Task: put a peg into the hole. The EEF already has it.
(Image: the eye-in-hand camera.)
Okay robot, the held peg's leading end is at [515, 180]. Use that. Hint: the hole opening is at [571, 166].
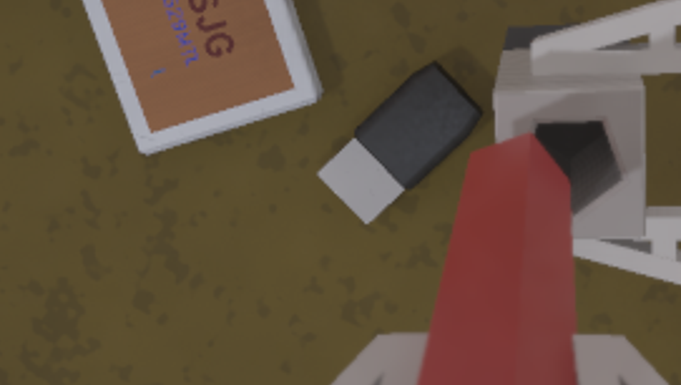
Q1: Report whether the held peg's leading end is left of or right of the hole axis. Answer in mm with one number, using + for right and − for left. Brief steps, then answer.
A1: Leading end at [515, 180], hole at [571, 166]
Gap along the axis ≈ 6.0 mm
Pushed straight in, it lands at [517, 167]
Its miss has a component of 54.0 px left
Scale that way ≈ 7.95 px/mm
Offset = 54.0 / 7.95 = 6.8 mm
So: -6.8
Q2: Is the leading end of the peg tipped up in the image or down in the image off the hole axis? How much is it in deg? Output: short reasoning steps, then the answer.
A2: Leading end at [515, 180]
50 mm back along its center line: [501, 333]
If it were straight, that would be at [500, 329]
The difference has a component of 3.4 px down in the image
At about 10.83 px/mm, that's 3.4 / 10.83 = 0.3 mm
Its back end leans asin(0.3 / 50) = 0° that way
So: 0°
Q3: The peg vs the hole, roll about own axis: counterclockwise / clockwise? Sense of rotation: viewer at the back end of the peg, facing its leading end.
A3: counterclockwise
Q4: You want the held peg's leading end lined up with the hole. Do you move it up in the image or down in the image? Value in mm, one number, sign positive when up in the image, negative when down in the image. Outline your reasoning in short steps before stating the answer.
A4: Leading end at [515, 180], hole at [571, 166]
Gap along the axis ≈ 6.0 mm
Pushed straight in, it lands at [517, 167]
Its miss has a component of 2.0 px down in the image
Scale that way ≈ 7.72 px/mm
Offset = 2.0 / 7.72 = 0.3 mm
So: 0.3
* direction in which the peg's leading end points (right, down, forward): [0.04, -0.30, 0.95]
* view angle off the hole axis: 14°
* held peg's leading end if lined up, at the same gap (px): [571, 178]
